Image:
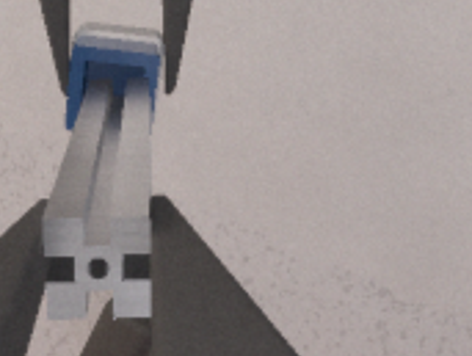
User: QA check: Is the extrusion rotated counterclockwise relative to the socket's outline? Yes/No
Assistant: Yes
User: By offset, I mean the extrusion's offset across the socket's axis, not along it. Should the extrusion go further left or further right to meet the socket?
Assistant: left
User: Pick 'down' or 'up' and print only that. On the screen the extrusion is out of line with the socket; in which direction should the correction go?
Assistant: up
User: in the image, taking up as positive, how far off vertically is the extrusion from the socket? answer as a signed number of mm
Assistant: -3.3 mm
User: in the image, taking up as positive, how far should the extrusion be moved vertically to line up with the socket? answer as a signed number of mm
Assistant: +3.3 mm
